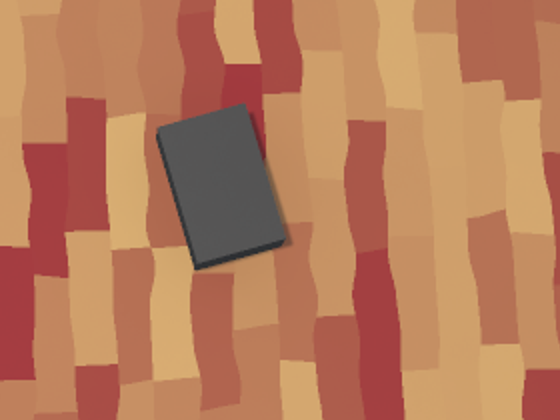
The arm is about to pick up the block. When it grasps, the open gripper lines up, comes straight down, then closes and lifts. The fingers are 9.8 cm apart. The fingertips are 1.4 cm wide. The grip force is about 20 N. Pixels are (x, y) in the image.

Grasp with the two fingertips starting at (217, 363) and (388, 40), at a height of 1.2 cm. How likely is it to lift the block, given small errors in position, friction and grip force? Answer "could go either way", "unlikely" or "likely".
unlikely
